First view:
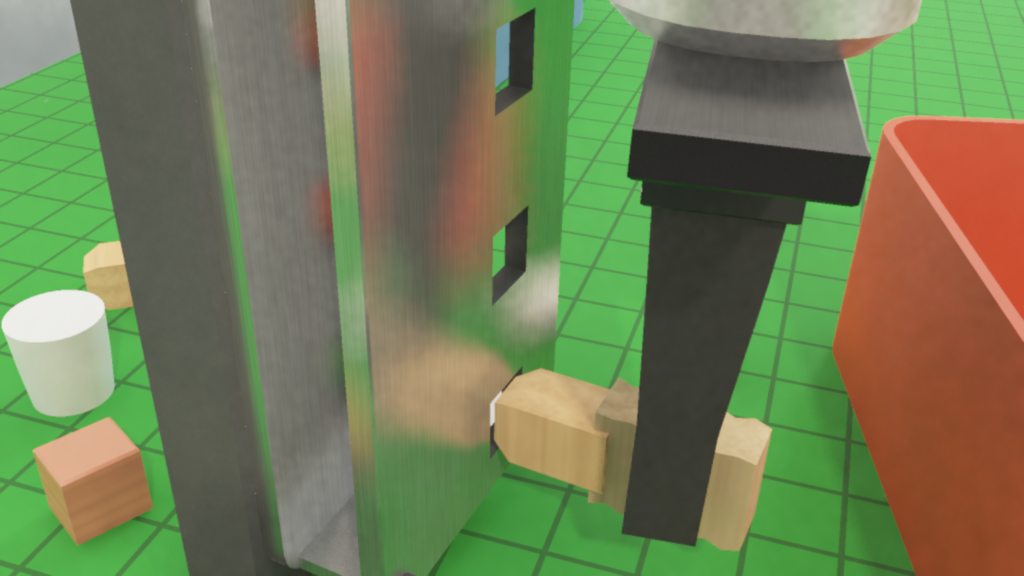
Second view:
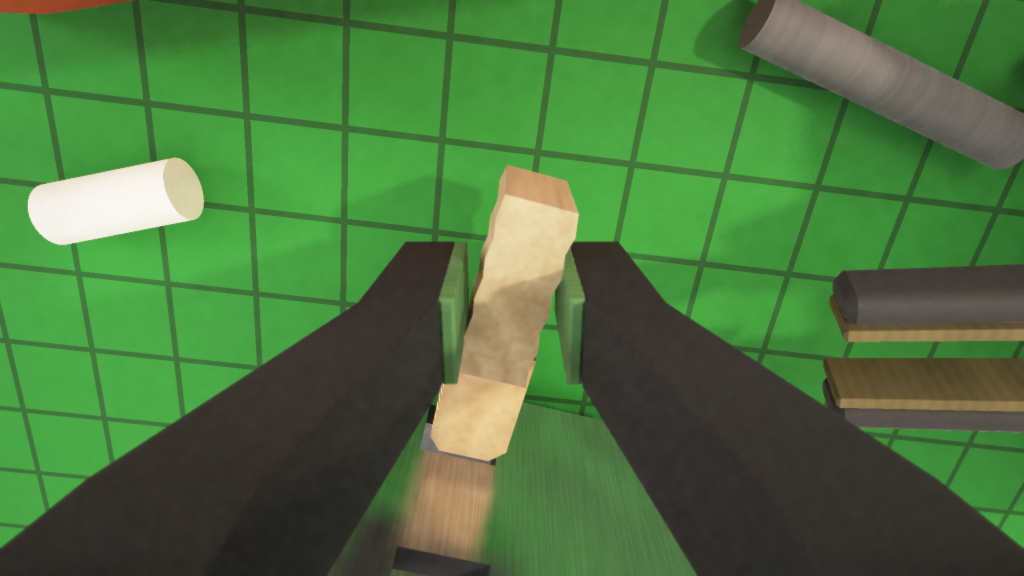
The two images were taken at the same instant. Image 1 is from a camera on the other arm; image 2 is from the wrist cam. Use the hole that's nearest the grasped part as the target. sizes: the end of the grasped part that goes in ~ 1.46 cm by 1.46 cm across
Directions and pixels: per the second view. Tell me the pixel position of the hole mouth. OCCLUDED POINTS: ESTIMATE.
[461, 433]

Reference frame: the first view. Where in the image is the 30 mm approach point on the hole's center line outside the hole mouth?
[639, 456]

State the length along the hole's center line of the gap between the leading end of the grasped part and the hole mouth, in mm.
0.2 mm

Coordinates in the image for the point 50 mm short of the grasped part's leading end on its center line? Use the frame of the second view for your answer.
[533, 207]

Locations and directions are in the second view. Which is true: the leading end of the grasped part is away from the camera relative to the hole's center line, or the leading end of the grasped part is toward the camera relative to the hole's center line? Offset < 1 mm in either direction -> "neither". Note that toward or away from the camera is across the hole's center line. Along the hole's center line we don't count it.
Toward

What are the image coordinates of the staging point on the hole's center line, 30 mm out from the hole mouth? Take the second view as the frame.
[498, 305]

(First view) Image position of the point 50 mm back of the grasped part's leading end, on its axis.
[736, 484]

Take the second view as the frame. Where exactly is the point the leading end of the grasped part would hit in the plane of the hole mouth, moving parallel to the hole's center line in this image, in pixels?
[465, 440]

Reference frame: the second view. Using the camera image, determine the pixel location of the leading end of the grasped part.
[465, 439]

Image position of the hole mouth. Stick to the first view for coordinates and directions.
[506, 412]

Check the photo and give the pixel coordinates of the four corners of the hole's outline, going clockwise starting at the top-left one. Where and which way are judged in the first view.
[522, 365], [520, 420], [489, 460], [490, 403]

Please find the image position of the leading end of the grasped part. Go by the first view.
[505, 408]

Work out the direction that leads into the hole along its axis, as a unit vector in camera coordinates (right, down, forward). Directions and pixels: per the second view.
[-0.26, 0.89, 0.38]

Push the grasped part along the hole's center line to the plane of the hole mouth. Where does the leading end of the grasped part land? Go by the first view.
[504, 407]

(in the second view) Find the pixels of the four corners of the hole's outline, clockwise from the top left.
[430, 404], [497, 419], [495, 465], [419, 449]

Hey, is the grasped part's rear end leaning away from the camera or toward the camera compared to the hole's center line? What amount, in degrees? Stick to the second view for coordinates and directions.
0.0°

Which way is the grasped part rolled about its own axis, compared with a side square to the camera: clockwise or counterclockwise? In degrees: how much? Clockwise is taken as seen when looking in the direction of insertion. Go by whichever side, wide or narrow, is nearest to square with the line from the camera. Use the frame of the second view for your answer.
Counterclockwise, 6.0°

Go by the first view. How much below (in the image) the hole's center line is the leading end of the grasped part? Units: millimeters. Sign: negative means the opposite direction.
-0.7

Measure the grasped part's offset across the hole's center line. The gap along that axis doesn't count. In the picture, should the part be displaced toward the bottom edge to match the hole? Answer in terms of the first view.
Yes
